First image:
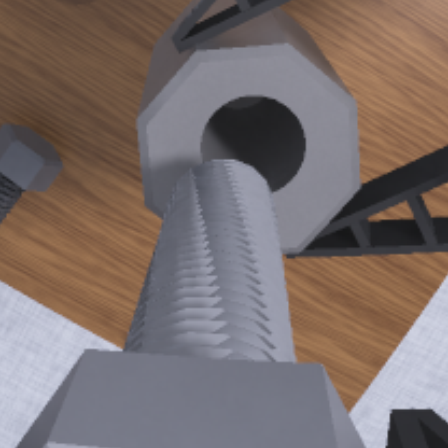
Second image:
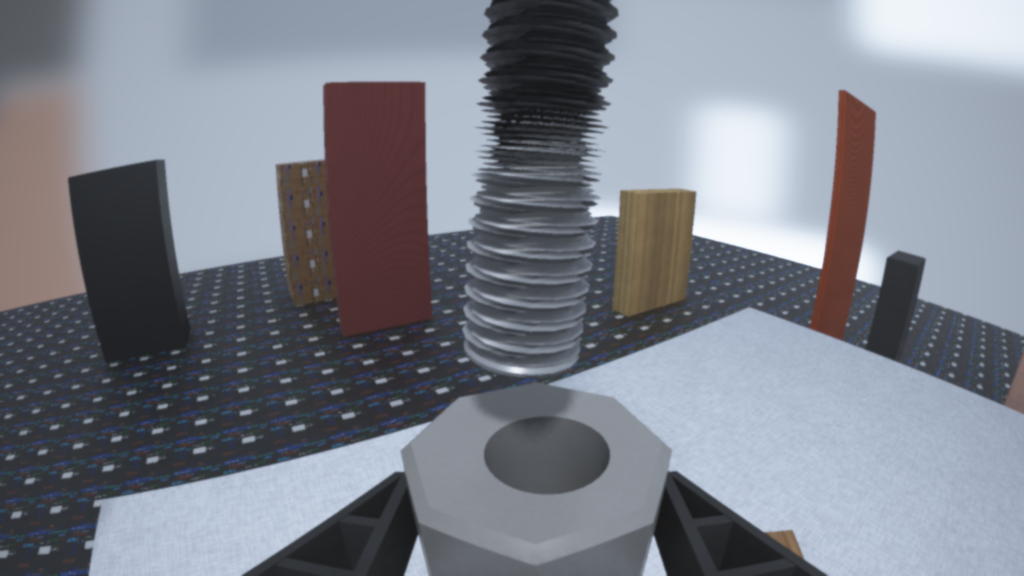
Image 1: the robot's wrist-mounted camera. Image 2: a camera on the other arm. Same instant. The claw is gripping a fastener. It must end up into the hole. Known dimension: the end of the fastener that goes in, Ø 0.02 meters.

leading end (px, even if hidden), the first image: (221, 209)
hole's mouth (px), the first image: (253, 146)
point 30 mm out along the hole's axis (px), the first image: (263, 195)
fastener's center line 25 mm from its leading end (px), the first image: (218, 248)
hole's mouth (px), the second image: (547, 451)
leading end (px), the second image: (520, 352)
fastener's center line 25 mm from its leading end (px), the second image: (534, 202)
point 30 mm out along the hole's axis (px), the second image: (548, 274)
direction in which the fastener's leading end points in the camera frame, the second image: [-0.08, 0.94, 0.32]
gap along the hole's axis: 14 mm
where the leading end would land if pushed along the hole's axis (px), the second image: (522, 419)
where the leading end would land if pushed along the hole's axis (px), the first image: (220, 186)
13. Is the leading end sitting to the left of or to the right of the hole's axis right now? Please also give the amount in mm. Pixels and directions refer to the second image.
4 mm left
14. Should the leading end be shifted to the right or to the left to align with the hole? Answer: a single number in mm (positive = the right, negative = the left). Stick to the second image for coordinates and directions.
+4
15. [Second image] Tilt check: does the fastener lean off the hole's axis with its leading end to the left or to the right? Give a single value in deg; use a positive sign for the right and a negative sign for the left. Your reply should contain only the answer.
-5.8
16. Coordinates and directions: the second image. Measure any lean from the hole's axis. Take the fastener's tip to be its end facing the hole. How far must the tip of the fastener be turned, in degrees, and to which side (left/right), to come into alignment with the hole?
5.8 degrees, right
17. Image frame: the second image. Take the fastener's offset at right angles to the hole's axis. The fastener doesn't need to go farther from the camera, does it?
No, it doesn't.
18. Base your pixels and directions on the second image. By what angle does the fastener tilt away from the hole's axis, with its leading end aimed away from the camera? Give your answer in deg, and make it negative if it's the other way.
0.0
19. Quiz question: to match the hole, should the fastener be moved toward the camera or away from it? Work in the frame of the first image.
Toward it
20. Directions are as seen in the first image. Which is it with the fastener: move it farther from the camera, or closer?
Move it closer to the camera, 7 mm.
